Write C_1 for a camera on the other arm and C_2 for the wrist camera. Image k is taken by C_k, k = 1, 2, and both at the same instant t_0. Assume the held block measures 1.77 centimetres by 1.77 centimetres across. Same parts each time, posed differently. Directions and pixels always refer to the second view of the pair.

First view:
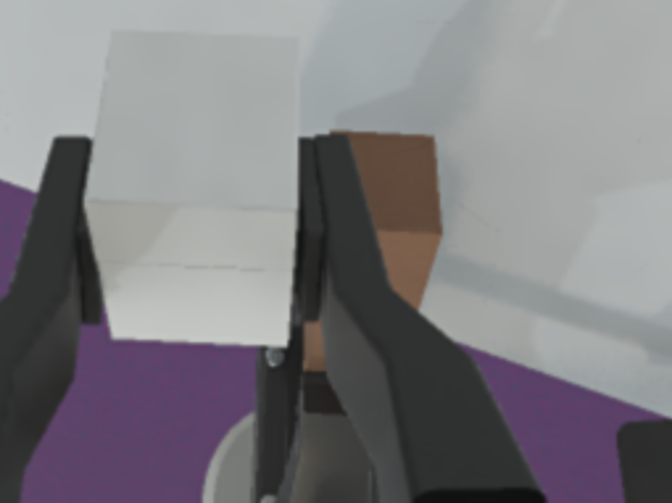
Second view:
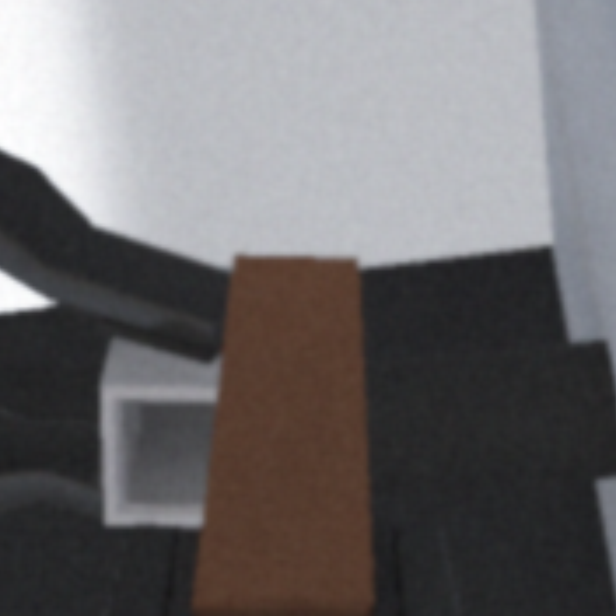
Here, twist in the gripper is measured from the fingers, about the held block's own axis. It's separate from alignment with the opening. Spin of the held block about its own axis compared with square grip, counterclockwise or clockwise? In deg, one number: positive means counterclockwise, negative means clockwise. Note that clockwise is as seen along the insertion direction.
0
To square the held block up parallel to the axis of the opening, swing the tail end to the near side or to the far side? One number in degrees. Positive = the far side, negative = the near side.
-1
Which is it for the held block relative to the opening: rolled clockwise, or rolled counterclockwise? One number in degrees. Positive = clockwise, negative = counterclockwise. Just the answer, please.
0
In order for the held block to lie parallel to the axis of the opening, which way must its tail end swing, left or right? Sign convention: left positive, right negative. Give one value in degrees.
0
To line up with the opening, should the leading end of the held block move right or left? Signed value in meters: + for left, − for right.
0.0143
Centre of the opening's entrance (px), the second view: [185, 458]
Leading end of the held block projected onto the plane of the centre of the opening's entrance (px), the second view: [295, 299]

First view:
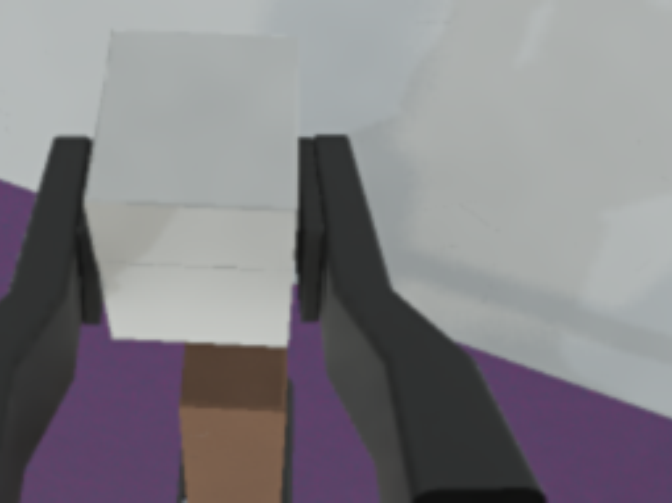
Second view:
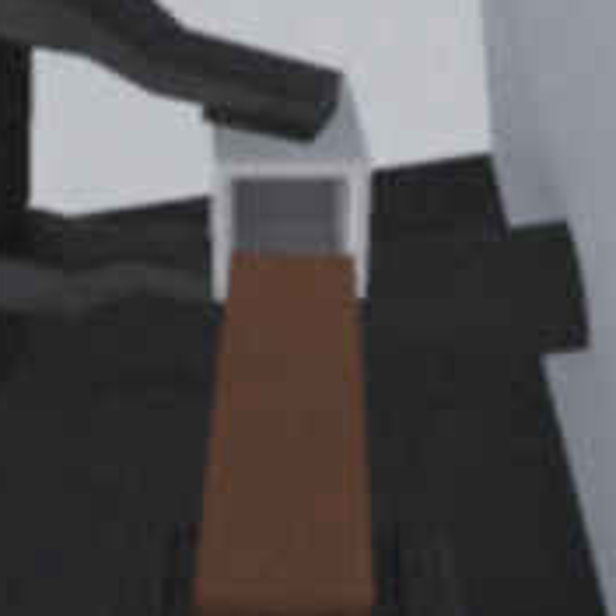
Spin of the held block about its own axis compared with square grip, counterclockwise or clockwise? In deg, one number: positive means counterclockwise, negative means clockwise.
0
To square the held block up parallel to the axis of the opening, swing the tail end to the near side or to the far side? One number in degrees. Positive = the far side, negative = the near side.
1
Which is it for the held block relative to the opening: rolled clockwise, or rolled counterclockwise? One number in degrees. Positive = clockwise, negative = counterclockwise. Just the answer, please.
0
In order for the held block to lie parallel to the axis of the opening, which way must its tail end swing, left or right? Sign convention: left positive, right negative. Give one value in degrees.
-4
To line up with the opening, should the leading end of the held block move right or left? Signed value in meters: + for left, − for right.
-0.0015
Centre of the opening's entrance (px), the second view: [291, 231]
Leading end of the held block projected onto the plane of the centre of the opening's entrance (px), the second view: [279, 207]

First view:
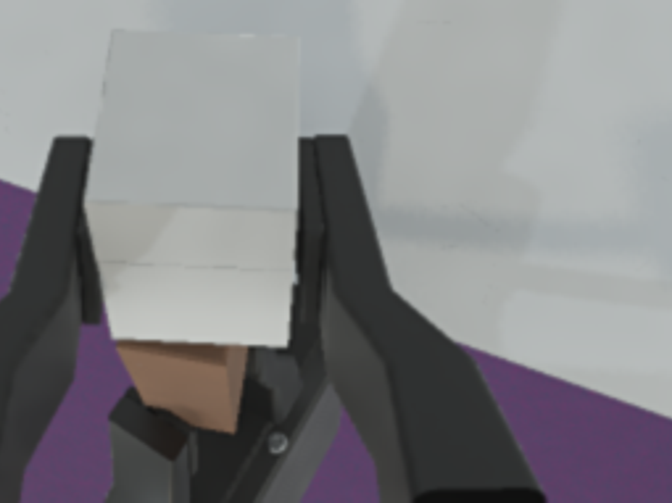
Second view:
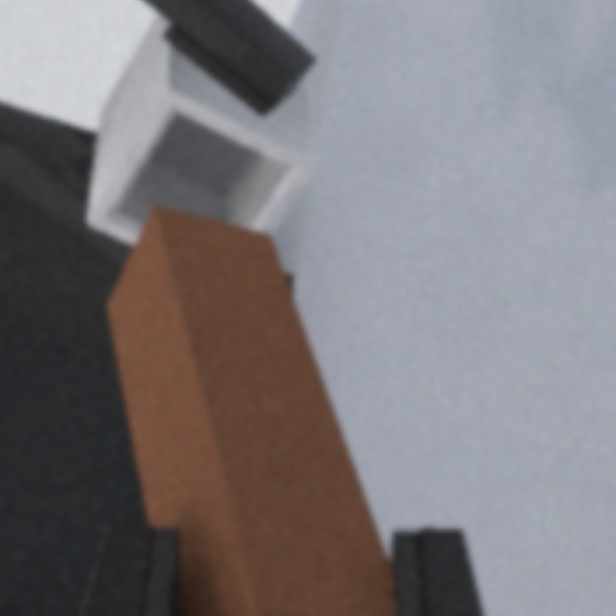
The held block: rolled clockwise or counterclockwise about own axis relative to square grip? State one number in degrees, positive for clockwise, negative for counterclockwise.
23
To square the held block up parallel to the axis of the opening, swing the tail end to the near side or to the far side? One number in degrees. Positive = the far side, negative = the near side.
-5
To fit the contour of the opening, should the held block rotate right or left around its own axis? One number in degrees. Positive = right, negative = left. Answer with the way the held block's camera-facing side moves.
7
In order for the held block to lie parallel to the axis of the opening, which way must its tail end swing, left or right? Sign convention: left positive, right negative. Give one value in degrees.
9
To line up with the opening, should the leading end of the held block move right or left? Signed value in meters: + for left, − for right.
-0.0022
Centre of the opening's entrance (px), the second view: [202, 194]
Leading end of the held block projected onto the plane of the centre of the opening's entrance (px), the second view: [188, 216]
